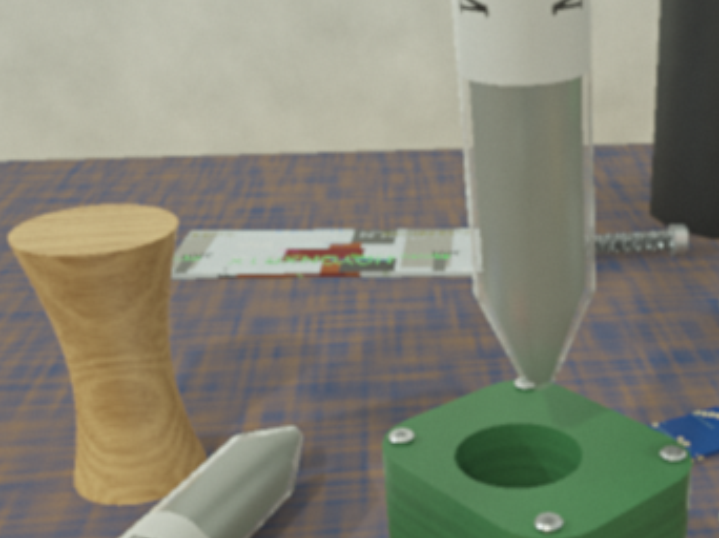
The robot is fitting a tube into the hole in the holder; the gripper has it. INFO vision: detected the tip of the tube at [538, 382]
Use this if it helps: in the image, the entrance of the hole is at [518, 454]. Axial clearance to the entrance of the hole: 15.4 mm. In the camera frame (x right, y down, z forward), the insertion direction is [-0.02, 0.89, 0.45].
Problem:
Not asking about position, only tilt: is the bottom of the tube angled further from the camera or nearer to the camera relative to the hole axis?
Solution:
further
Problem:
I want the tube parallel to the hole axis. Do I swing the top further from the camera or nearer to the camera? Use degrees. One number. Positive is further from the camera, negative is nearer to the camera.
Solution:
2.9
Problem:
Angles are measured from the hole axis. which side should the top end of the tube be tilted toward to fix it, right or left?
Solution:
right
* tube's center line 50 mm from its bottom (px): [525, 82]
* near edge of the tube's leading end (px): [539, 389]
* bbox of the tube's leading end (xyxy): [524, 375, 553, 389]
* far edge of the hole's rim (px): [518, 423]
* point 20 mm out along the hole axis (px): [517, 351]
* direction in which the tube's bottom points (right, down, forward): [0.02, 0.87, 0.50]
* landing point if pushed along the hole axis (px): [538, 461]
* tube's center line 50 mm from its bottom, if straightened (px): [539, 78]
